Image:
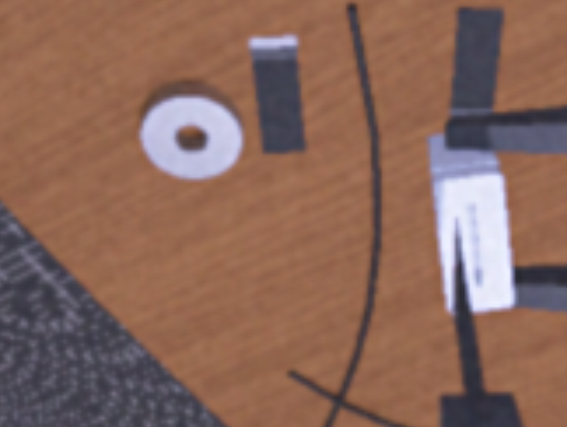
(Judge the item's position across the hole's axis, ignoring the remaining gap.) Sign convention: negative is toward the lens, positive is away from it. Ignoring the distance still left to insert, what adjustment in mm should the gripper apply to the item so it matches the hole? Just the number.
4.0

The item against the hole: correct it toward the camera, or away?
away

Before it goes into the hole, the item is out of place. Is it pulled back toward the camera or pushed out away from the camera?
Pulled back

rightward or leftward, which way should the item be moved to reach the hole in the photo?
rightward

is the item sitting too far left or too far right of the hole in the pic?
too far left

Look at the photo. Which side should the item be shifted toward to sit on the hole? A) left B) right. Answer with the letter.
B

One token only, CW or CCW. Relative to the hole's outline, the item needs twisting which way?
CCW

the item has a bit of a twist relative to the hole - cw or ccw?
cw

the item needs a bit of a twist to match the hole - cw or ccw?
ccw
